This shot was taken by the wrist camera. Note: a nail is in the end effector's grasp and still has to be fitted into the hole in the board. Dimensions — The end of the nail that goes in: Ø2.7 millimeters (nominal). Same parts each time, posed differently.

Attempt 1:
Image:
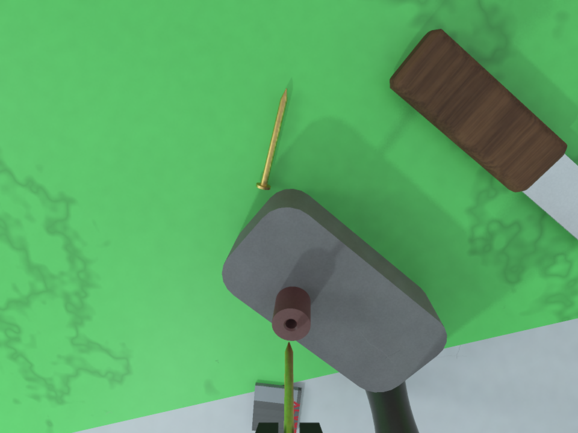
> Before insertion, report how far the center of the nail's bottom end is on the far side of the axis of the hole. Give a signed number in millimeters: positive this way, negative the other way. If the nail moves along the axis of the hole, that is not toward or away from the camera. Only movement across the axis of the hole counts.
5

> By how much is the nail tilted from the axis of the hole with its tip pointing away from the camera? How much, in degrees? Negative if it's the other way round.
-7

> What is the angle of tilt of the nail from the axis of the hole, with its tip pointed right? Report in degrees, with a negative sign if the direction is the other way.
-4

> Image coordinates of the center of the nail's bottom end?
[288, 342]

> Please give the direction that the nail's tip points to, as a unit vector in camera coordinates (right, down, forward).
[0.00, -0.46, 0.89]

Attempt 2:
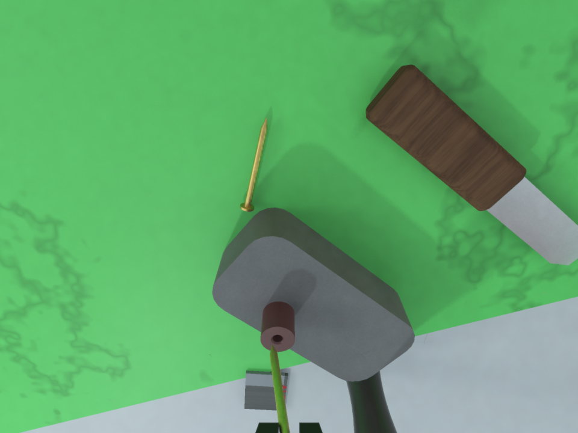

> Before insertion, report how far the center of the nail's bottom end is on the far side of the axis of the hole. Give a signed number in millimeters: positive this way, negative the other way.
-10

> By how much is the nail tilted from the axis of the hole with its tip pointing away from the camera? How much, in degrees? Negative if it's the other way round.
3

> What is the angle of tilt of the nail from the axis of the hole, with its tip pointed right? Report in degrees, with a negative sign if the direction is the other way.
-8

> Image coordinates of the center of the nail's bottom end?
[272, 345]

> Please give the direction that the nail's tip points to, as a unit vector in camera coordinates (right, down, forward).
[-0.15, -0.42, 0.89]

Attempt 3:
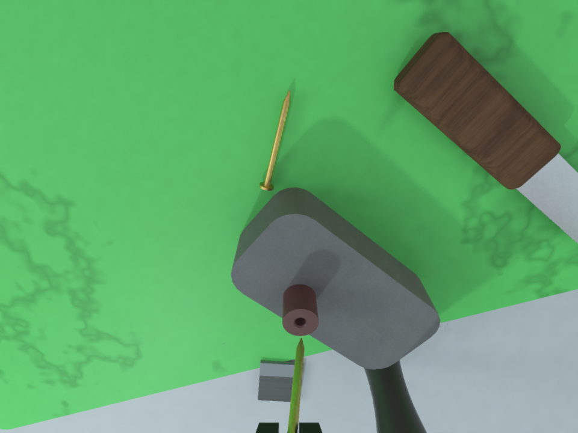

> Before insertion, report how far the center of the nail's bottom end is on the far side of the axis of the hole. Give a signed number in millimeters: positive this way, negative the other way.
-3

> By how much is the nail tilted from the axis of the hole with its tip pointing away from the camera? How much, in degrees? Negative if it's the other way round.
-4

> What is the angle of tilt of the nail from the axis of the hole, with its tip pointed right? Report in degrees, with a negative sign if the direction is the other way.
6

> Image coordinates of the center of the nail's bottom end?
[301, 338]

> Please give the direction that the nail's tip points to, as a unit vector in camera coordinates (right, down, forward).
[0.11, -0.53, 0.84]

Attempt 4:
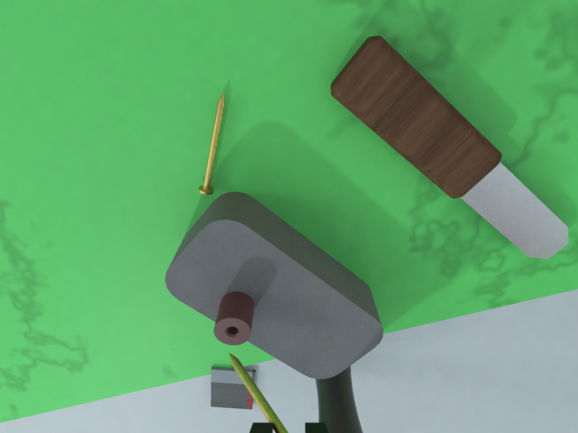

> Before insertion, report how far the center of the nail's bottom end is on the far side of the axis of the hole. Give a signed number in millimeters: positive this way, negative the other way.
-1

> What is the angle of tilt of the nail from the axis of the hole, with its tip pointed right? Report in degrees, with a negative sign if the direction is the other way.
-34

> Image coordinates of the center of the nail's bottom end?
[229, 353]

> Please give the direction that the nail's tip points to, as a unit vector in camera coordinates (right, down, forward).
[-0.57, -0.39, 0.72]

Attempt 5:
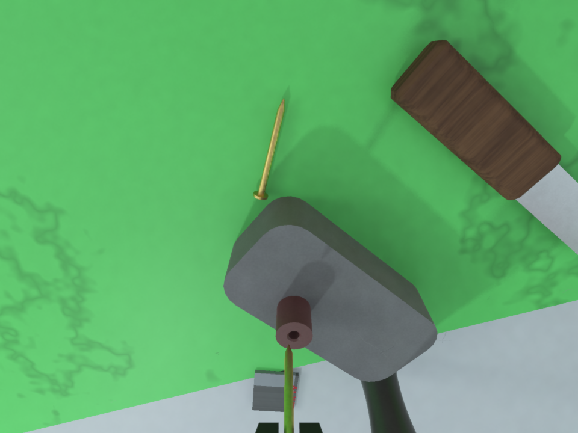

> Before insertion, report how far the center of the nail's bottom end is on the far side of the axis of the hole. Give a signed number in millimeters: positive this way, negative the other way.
-2

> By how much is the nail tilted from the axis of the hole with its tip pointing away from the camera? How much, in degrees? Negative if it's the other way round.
2

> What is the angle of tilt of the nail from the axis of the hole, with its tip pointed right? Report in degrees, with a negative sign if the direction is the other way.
0

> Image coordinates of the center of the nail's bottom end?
[288, 344]

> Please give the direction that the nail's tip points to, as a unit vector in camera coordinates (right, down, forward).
[0.00, -0.42, 0.91]

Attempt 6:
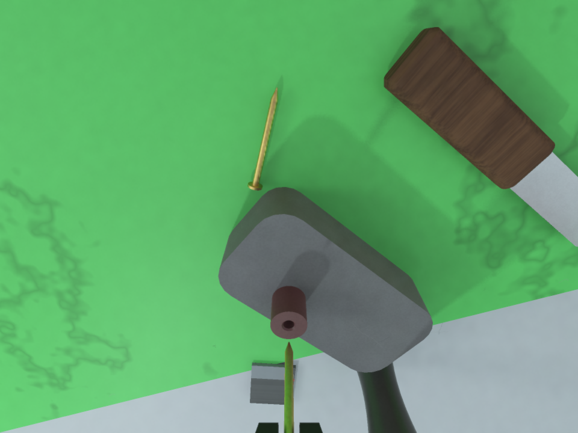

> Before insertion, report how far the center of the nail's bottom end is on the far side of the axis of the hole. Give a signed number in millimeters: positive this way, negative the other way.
0

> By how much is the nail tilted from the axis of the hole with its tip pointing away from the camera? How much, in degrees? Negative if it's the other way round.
0

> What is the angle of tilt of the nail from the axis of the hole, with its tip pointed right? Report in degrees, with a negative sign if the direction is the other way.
0

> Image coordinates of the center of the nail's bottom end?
[288, 342]

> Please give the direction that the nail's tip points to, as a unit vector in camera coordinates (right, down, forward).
[0.00, -0.46, 0.89]

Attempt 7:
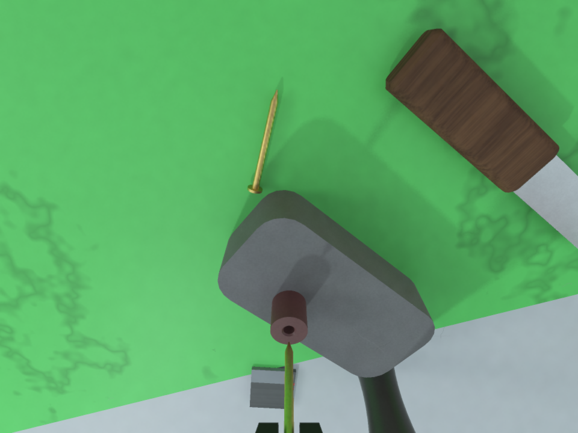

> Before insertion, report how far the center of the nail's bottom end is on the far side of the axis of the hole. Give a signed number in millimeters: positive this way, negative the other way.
0

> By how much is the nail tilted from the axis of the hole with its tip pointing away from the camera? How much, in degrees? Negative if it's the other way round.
0

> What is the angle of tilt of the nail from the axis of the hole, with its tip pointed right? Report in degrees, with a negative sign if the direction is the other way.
0

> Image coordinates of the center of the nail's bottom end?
[288, 342]

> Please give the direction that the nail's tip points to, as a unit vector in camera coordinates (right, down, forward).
[0.00, -0.46, 0.89]

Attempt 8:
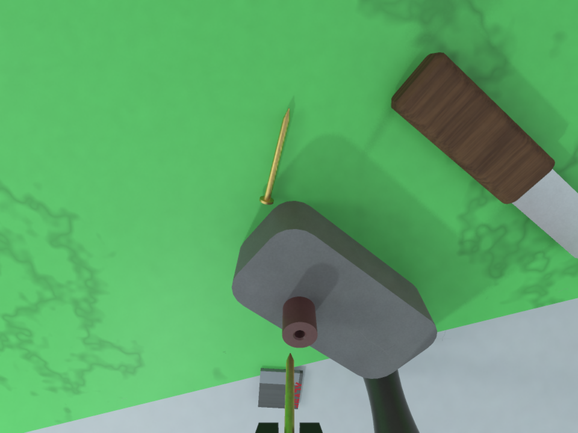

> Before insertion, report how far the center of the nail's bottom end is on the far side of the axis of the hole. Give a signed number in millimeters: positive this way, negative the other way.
-2

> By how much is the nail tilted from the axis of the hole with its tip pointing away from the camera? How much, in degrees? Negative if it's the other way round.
10

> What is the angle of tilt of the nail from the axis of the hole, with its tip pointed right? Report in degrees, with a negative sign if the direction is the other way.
0

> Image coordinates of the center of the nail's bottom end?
[290, 353]

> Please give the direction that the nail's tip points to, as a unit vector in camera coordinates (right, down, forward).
[0.01, -0.30, 0.96]
